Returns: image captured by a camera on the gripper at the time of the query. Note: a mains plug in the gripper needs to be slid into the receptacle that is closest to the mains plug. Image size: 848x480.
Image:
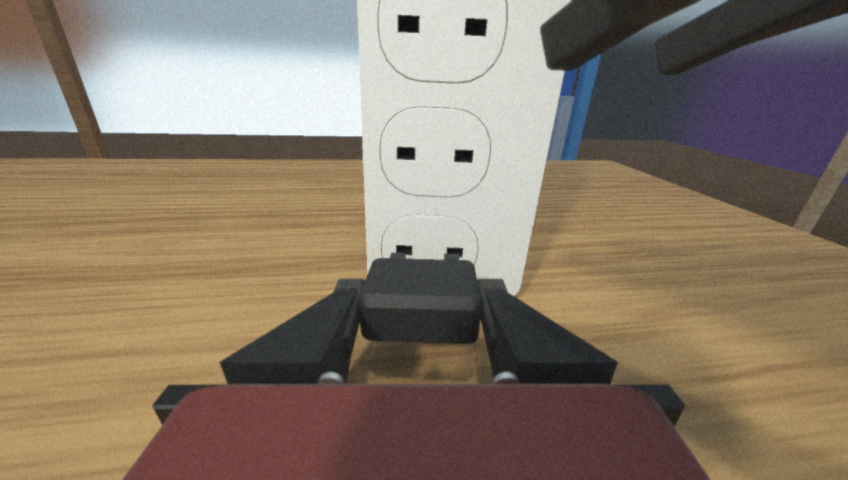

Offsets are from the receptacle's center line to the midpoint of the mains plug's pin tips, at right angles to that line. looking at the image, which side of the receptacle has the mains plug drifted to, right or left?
left
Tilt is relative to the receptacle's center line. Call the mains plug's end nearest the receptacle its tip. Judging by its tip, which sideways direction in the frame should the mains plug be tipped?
Left
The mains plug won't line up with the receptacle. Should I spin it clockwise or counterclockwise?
Spin it 2° clockwise.
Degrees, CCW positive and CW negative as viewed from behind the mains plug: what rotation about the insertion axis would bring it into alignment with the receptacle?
-2°
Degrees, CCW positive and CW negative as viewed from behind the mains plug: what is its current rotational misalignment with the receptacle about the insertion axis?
2°
